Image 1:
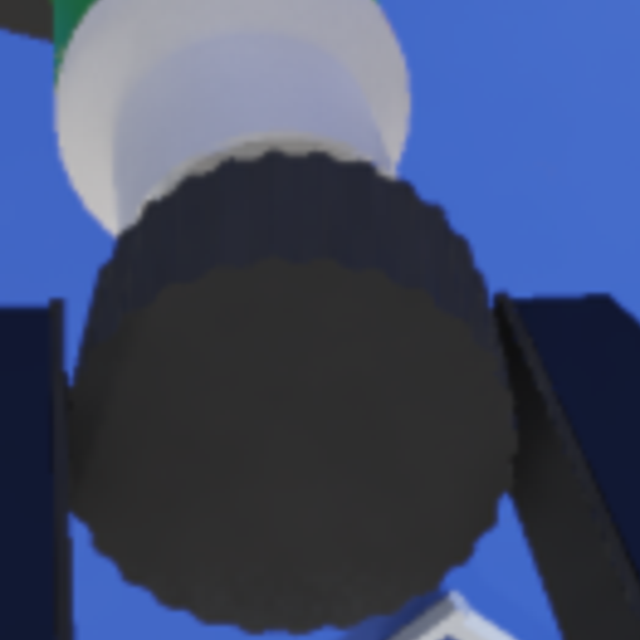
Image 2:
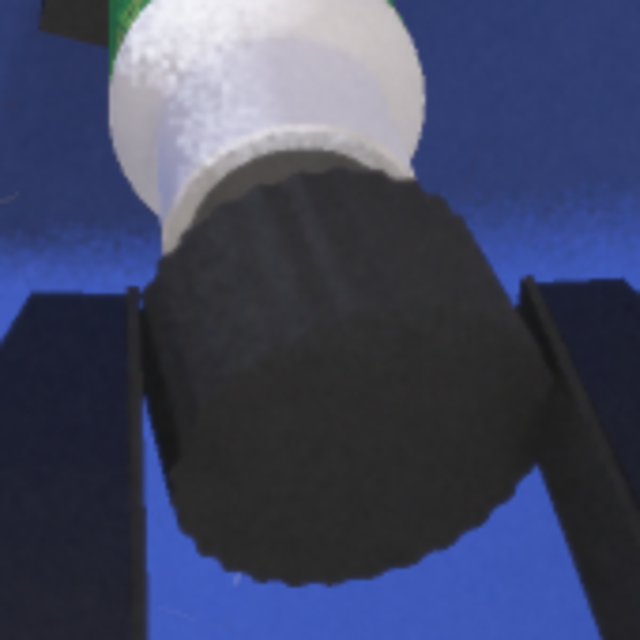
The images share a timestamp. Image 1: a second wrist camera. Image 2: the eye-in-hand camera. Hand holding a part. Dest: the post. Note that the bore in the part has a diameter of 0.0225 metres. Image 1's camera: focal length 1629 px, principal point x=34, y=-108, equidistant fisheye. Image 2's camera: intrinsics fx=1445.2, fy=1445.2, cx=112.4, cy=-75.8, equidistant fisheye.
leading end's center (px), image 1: x=289, y=334
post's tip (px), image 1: x=271, y=265
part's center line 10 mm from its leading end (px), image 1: x=288, y=415
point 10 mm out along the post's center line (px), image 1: x=290, y=346
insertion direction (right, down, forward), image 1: [0.00, -0.33, 0.94]
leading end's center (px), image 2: x=310, y=315
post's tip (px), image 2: x=296, y=244
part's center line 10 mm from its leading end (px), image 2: x=347, y=407
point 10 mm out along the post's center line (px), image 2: x=311, y=316
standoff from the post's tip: 9.2 mm
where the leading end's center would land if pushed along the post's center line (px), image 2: x=296, y=249
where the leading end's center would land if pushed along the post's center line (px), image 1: x=271, y=260
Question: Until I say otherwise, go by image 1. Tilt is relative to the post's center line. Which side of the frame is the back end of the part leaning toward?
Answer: Left
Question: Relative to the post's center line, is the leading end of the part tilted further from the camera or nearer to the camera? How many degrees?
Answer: 7° further
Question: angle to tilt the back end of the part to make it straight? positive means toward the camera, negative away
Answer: -7°
